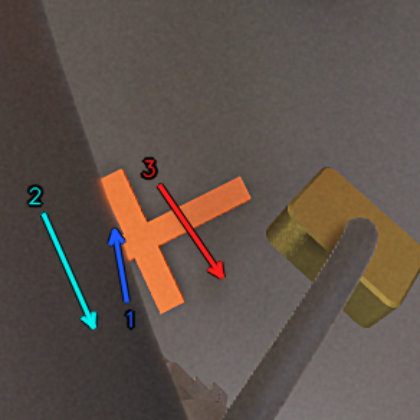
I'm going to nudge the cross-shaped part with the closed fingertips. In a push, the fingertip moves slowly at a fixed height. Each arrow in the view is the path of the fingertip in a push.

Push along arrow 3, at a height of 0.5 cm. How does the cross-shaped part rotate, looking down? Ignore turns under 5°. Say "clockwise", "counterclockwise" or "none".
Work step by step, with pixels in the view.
The push goes from (160, 186) to (221, 276).
In the view, it goes mostly down.
The center of mass is at (141, 240).
The push's line passes right of the center of mass.
Pushing down, right of the center of mass, turns it clockwise.
Answer: clockwise
